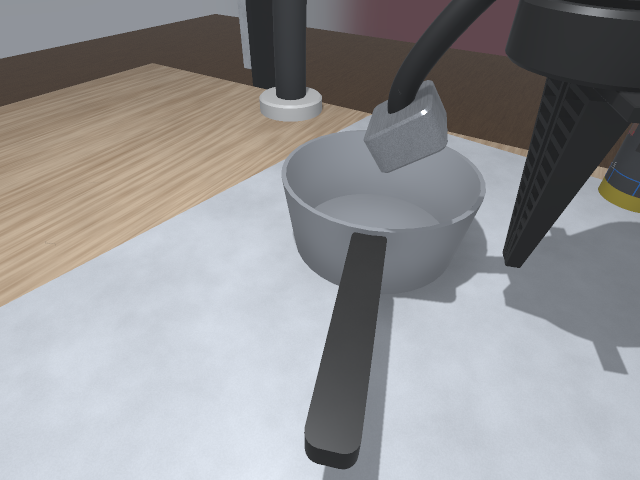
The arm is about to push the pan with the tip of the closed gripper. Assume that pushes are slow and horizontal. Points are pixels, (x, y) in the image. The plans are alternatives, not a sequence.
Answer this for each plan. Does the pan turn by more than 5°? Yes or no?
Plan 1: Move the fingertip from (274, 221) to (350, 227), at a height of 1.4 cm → No
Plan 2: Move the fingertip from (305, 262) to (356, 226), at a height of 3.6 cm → No
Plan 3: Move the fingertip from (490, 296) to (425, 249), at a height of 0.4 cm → Yes
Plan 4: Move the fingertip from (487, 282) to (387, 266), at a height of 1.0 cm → Yes
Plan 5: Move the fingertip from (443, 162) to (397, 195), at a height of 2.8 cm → No
